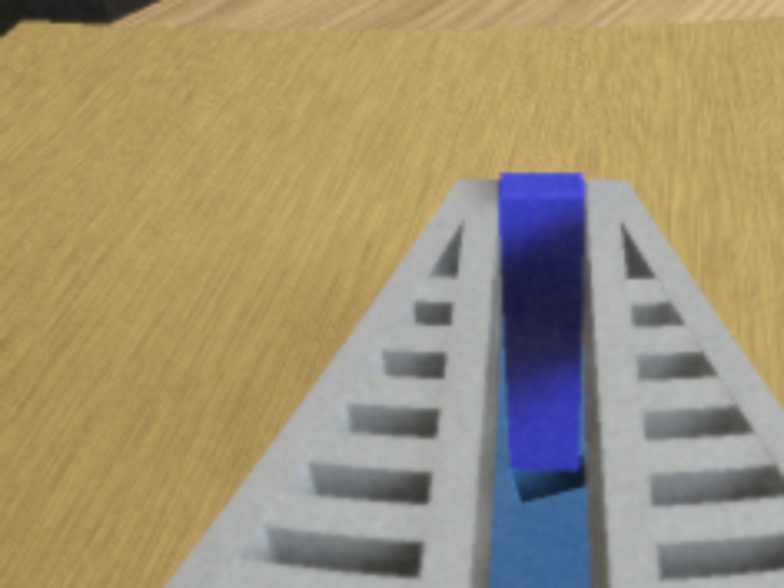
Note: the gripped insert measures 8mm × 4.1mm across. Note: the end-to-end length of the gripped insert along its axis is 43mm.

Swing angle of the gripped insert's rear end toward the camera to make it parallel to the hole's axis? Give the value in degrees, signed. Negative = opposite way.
1
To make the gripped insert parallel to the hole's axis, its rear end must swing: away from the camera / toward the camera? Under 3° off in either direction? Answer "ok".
ok
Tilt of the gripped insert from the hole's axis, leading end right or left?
left
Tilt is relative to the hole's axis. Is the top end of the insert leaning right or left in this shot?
Right.
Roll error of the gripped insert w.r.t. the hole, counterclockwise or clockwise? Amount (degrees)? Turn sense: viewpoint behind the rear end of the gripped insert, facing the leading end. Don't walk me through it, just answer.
clockwise, 15°
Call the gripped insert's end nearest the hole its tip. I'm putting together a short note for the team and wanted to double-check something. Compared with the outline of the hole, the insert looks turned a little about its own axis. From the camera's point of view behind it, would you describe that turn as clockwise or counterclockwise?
Clockwise
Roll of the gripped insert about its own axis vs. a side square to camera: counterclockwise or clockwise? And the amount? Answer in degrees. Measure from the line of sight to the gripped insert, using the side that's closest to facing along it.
clockwise, 1°
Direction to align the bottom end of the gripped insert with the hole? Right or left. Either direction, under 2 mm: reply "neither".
neither
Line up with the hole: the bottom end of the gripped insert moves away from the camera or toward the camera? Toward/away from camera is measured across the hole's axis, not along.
away
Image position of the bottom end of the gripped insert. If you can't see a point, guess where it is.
(544, 458)
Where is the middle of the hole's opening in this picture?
(551, 477)
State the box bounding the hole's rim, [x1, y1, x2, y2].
[510, 453, 592, 501]
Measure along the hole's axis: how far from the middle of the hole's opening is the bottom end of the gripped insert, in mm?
6.8 mm
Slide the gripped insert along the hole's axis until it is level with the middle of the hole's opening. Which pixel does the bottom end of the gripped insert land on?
(550, 488)
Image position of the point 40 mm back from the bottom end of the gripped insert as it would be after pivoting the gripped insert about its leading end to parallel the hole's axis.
(501, 219)
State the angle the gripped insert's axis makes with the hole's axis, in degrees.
6°
